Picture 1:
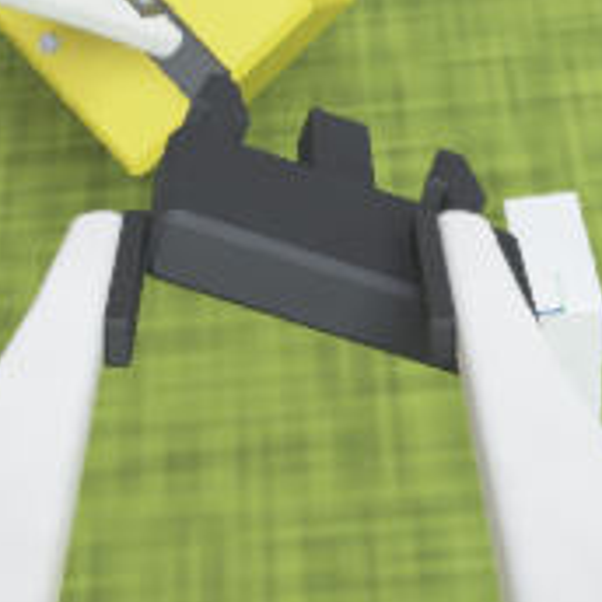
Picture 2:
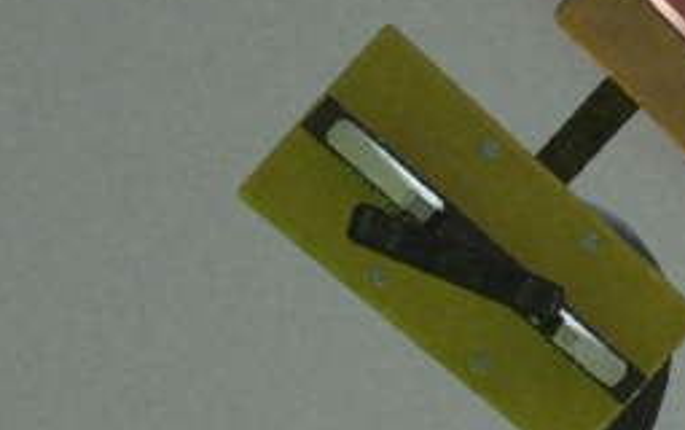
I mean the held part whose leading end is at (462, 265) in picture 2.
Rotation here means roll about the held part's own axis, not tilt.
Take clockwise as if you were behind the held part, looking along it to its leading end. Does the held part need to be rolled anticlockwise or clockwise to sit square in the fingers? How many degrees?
Anticlockwise, 20°
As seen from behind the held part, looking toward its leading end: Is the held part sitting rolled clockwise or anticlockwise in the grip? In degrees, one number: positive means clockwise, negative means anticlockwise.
20
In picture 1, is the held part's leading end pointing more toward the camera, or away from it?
Away
